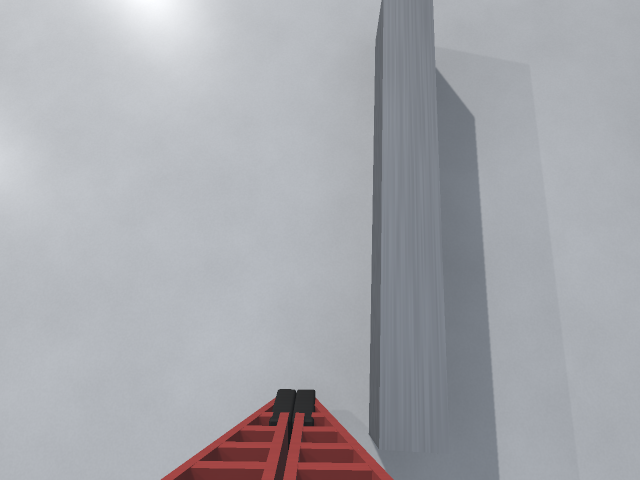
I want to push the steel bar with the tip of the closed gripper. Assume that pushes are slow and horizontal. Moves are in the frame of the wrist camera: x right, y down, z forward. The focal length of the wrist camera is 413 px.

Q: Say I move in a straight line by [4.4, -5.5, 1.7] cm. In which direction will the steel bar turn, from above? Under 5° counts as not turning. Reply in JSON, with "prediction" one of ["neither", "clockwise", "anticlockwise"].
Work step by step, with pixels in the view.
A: The push goes from [296, 408] to [414, 248].
In the view, it goes mostly up.
The center of mass is at [402, 194]. Projected to the push's height, it's at [398, 203].
The push's line passes right of the center of mass.
Pushing up, right of the center of mass, turns it counterclockwise.
Answer: {"prediction": "anticlockwise"}
